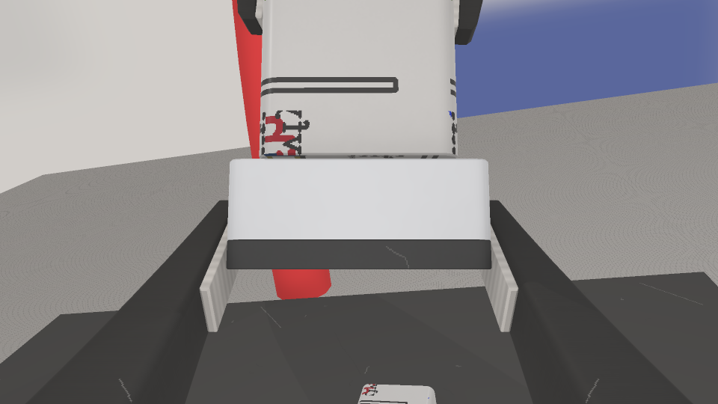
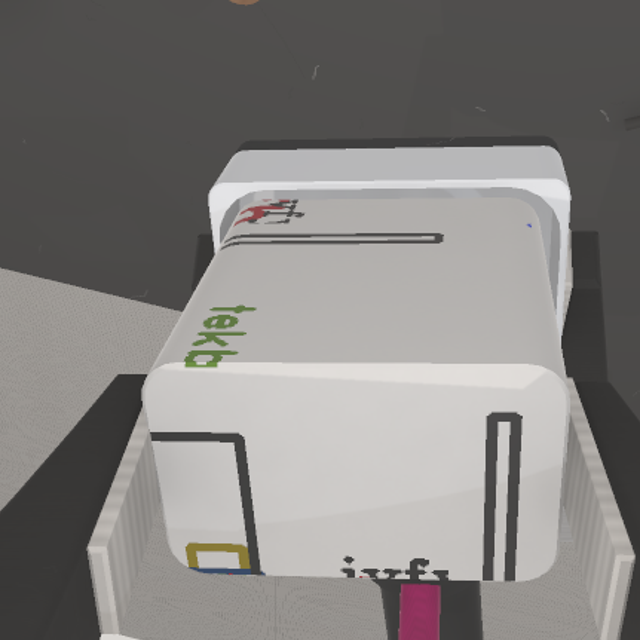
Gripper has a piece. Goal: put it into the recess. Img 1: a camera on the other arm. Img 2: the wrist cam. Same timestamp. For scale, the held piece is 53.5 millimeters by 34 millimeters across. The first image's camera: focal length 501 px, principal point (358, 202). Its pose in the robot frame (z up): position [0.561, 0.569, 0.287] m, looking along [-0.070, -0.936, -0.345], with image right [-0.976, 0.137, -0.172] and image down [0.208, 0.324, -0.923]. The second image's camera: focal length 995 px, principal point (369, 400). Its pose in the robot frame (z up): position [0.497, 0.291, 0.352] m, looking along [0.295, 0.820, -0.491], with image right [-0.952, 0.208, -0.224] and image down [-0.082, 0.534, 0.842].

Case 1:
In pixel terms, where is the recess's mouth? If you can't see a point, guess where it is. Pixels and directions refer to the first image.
(358, 175)
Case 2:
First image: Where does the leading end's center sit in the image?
(358, 167)
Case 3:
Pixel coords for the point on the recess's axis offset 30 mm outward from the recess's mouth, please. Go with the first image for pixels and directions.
(358, 74)
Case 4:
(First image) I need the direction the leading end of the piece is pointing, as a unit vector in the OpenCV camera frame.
[0.00, 0.99, -0.13]
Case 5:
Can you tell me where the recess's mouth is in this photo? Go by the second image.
(389, 297)
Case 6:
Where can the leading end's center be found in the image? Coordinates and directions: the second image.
(387, 288)
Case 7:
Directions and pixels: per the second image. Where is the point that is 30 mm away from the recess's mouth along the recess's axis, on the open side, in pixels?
(377, 377)
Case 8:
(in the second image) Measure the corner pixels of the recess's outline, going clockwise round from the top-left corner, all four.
(213, 190), (564, 186), (551, 396), (238, 393)
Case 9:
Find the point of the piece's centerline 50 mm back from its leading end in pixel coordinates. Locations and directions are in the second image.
(362, 438)
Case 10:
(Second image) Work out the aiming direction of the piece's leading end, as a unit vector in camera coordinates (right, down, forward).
[0.08, -0.51, 0.85]
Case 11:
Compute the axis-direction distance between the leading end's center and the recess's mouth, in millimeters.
3 mm
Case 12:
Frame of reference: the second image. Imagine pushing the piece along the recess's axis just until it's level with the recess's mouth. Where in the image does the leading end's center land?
(388, 281)
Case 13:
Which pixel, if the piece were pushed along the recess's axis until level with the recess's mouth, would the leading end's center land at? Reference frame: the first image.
(358, 177)
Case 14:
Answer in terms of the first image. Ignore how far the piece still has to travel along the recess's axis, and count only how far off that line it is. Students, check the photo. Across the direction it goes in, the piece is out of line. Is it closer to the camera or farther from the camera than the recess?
Farther
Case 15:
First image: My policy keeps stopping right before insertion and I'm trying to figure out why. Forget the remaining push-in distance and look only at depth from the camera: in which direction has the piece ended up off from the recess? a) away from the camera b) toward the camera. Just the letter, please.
a
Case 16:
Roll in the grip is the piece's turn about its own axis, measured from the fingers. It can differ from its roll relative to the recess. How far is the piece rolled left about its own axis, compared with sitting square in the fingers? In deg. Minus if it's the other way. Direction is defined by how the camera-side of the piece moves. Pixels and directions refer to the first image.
-3
